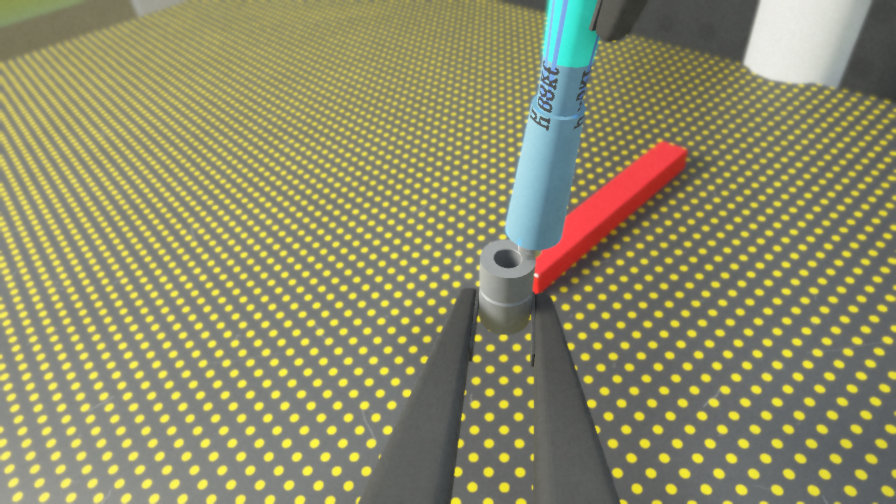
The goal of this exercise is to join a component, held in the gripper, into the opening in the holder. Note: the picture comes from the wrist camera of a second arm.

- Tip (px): [529, 253]
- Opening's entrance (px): [507, 258]
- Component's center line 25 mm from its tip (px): [543, 179]
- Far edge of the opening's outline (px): [508, 248]
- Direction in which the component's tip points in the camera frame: [-0.04, 0.69, 0.72]
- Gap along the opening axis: 0.8 mm
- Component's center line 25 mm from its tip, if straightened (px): [536, 175]
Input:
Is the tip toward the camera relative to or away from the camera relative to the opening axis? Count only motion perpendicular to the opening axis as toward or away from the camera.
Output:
Away
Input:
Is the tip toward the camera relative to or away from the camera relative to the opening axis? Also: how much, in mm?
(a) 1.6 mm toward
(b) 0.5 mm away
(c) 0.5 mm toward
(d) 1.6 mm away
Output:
d
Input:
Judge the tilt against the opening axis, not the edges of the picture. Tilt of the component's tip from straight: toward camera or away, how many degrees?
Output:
Away, 3°
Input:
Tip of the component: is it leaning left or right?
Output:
Left.
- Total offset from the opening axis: 5.6 mm
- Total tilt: 5°
